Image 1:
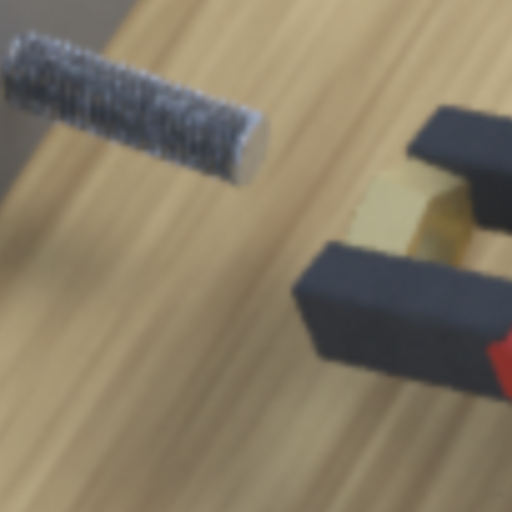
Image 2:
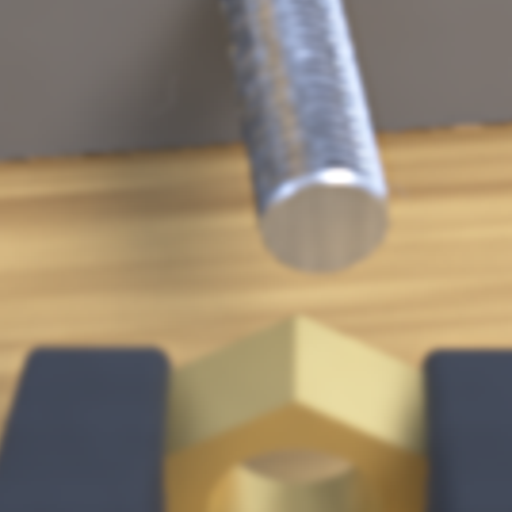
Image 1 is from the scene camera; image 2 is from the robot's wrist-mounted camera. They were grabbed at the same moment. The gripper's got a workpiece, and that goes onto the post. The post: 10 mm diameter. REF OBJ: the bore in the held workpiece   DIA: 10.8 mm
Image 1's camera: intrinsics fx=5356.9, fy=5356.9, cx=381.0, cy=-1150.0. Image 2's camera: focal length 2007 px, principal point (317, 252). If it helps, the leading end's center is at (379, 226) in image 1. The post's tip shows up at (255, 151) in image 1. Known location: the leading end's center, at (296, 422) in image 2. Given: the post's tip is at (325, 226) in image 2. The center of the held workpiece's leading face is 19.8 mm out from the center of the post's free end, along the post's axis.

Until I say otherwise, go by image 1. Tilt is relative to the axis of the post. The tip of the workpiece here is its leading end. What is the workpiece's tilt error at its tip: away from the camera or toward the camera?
The tip is off by 8° away from the camera.
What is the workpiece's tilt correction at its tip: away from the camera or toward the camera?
The tip needs 8° toward the camera.
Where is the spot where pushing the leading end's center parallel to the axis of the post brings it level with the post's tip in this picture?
(238, 175)
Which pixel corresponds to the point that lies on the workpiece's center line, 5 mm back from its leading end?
(413, 240)
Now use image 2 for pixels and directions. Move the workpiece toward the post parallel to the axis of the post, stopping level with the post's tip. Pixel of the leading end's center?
(263, 227)
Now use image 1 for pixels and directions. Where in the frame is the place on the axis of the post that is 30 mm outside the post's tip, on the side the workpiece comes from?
(469, 228)
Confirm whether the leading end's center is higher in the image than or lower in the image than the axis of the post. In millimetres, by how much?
3 mm lower
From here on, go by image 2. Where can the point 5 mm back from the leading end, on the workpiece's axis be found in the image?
(295, 474)
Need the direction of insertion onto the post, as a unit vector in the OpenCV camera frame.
[-0.13, -0.65, 0.75]
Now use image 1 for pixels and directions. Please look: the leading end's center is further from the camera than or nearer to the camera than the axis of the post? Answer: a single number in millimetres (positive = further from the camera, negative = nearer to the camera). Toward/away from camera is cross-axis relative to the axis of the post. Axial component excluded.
-3
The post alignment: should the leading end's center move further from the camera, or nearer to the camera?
further
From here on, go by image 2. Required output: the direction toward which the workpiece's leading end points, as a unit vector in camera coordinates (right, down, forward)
[0.00, -0.60, 0.80]
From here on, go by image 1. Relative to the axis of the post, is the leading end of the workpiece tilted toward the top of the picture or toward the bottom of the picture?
up
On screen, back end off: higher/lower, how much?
Lower, 3°
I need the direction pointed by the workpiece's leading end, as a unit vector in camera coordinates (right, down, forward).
[-0.83, -0.22, 0.51]
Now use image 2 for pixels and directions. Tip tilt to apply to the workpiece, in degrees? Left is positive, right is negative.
+6°
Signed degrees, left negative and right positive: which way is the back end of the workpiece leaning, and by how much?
-6°
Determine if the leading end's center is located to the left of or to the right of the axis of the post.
left
